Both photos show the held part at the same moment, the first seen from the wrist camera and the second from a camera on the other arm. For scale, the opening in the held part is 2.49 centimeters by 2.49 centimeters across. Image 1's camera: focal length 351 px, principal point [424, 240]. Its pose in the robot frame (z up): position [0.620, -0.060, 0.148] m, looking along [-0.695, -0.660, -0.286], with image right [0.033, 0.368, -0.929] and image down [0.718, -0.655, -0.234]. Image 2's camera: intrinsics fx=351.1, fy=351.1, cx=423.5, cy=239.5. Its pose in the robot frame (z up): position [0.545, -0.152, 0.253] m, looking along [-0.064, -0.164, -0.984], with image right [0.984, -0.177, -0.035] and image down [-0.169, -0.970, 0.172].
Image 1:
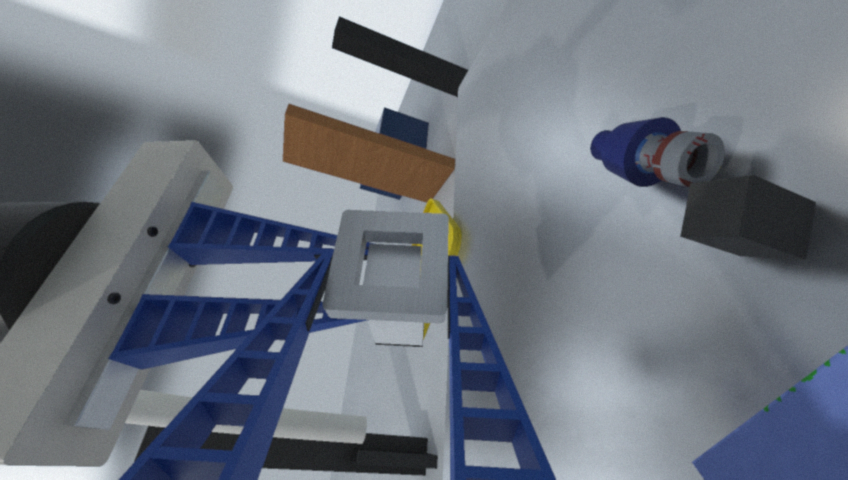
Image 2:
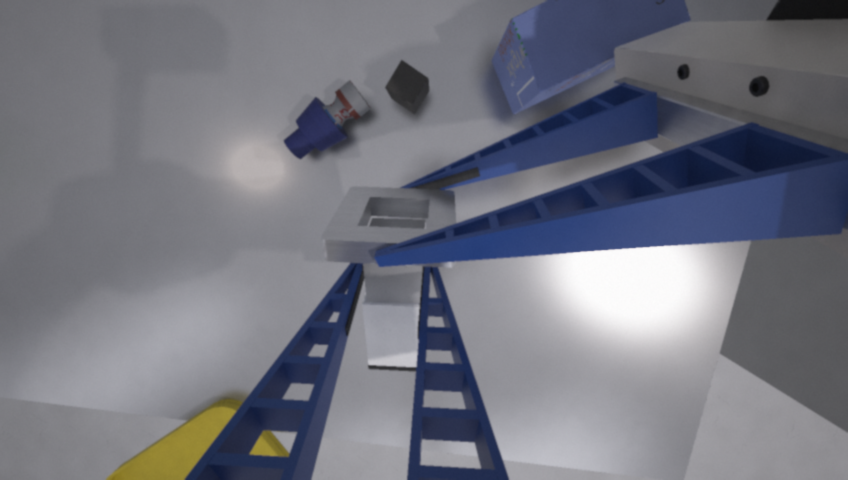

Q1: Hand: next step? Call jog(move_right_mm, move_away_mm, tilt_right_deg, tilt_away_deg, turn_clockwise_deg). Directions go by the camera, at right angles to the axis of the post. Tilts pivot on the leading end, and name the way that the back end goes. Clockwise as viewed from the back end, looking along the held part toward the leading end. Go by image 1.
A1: jog(0.5, 0.4, 0, 1, 0)
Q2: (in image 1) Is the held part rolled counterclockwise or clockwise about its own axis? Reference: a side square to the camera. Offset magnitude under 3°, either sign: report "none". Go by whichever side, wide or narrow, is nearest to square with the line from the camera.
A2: clockwise
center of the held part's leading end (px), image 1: [391, 268]
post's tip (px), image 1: [393, 267]
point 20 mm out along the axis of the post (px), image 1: [389, 241]
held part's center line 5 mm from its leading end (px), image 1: [390, 262]
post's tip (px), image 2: [395, 232]
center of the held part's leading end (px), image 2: [396, 231]
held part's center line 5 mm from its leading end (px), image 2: [396, 220]
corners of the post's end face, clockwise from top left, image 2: [372, 217], [425, 219], [422, 248], [361, 246]
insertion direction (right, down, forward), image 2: [-0.01, 0.85, 0.52]
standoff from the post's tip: 0 mm
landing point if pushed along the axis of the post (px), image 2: [396, 232]
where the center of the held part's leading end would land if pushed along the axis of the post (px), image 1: [391, 268]
